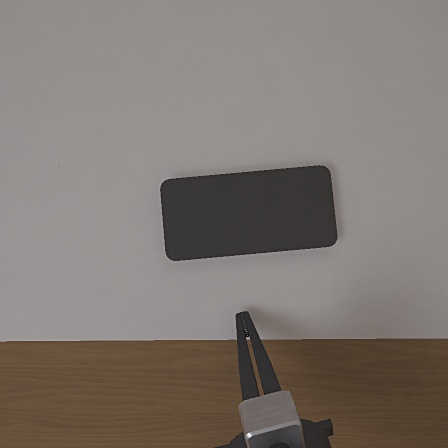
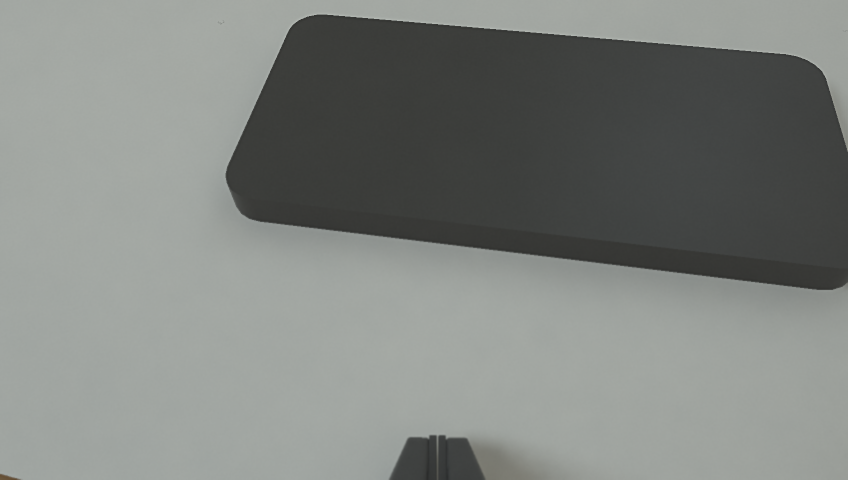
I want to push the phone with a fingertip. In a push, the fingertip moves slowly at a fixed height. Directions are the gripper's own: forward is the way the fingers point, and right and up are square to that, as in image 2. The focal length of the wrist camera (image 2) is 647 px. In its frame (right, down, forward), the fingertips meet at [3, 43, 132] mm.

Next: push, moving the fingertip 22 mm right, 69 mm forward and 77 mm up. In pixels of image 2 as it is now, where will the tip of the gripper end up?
[513, 102]

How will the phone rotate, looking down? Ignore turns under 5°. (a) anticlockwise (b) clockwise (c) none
b

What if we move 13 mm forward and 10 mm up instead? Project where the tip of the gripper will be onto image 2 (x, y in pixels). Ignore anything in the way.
[437, 382]

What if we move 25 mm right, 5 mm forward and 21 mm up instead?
[557, 345]
